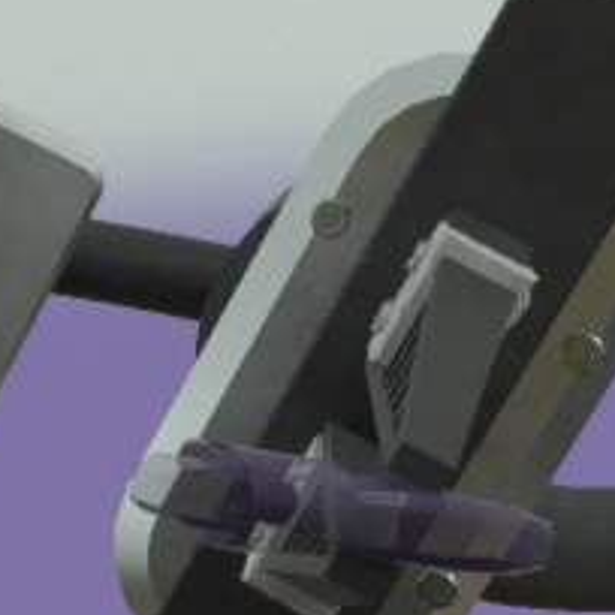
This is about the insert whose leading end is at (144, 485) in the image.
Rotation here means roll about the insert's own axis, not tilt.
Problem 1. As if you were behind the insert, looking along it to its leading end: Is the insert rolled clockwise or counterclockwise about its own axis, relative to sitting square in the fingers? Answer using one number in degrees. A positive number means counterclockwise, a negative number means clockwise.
-16
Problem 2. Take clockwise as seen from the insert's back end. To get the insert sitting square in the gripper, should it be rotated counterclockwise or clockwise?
counterclockwise
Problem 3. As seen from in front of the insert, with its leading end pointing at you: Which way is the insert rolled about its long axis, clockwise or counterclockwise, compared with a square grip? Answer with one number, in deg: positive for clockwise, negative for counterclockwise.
-16
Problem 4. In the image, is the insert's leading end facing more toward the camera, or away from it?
toward
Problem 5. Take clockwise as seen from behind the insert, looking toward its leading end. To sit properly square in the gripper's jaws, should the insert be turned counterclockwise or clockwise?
counterclockwise
